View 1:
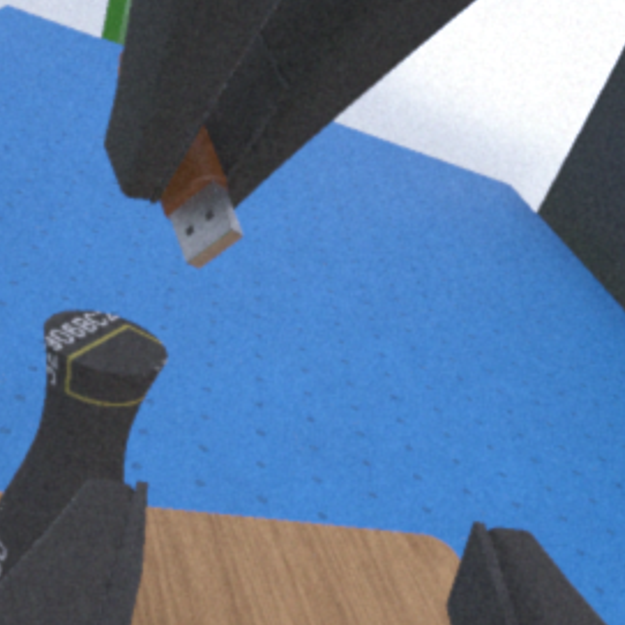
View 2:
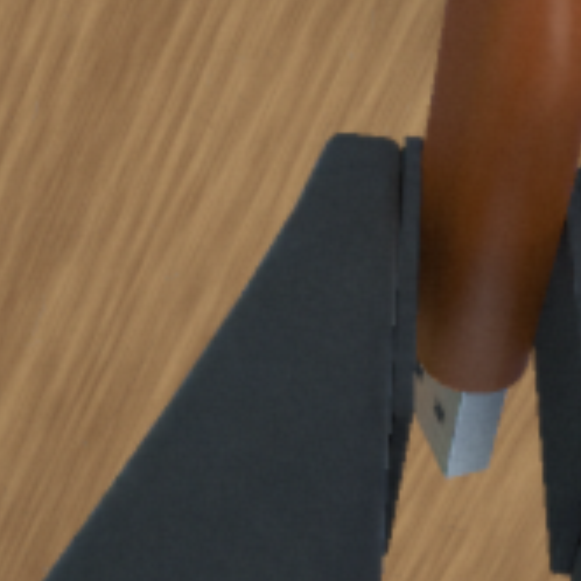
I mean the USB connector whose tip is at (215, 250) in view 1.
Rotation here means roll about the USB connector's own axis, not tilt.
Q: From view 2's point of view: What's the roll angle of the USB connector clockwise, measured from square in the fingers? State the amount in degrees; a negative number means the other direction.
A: -23

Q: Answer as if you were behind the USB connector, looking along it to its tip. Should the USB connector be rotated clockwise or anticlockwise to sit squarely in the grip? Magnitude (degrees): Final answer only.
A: 23° clockwise

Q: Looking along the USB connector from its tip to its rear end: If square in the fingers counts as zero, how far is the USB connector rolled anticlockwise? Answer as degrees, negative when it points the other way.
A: -23

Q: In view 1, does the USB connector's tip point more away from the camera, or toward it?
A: Toward
